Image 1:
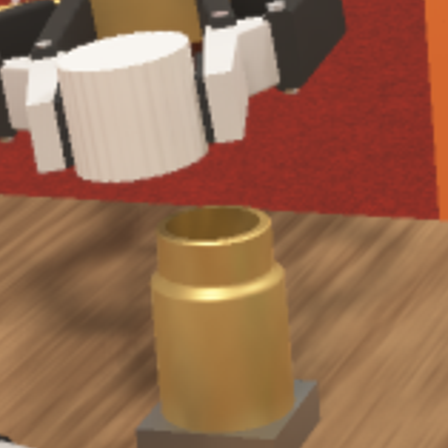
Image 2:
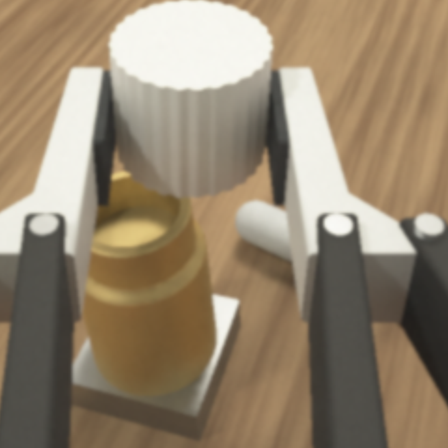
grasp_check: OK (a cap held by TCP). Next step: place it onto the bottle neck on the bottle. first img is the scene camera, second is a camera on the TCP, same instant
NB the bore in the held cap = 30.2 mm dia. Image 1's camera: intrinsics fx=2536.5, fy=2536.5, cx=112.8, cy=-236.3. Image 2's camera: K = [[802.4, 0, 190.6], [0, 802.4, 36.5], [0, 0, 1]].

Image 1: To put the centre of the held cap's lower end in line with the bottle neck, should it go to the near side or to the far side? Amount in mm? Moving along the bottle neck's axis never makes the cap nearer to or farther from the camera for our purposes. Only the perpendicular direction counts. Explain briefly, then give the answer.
Image 1: bottom at (142, 159), bottle neck at (212, 223)
Image 2: bottom at (190, 145), bottle neck at (130, 209)
Let g be the gap along the axis, d the offset away from image 1's camera, and s the offset to the right in image 1
s ≈ -16.4 mm
In image 1 it looks 17.2 mm out along the axis: 0.95 g + 0.33 d = 17.2
In image 2 it looks 11.2 mm out along the axis: 0.73 g - 0.67 d + 0.11 s = 11.2
Solving: g = 18.0 mm, d = 0.2 mm
Answer: near side, 0.2 mm
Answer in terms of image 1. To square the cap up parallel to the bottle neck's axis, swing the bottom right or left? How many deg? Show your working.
Bottom at (142, 159)
20 mm back along its center line: (128, 83)
If it were straight, that would be at (135, 83)
The difference has a component of 7.7 px left
At about 3.98 px/mm, that's 7.7 / 3.98 = 1.9 mm
Its rear end leans asin(1.9 / 20) = 5° that way, so its bottom points right
Answer: left, 5 degrees
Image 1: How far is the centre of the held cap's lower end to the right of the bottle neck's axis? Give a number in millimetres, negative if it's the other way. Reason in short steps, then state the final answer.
Bottom at (142, 159), bottle neck at (212, 223)
Gap along the axis ≈ 18.1 mm
Pushed straight on, it lands at (148, 228)
Its miss has a component of 64.5 px left
Scale that way ≈ 3.94 px/mm
Offset = 64.5 / 3.94 = 16.4 mm
Answer: -16.4
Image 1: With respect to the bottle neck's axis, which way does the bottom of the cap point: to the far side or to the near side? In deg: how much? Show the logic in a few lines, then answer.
If it were straight, the cap would be seen about 73° from end-on
It's seen about 74° from end-on
Its rear end leans 74 - 73 = 1° to the far side, so its bottom points to the near side
Answer: near side, 1 degree
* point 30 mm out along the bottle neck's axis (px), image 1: (203, 109)
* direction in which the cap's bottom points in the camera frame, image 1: [0.18, 0.98, 0.12]
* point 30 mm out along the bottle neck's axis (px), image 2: (112, 109)
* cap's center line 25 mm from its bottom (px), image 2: (190, 54)
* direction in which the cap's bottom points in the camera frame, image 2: [0.00, 0.84, 0.54]
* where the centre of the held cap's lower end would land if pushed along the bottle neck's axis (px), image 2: (198, 203)
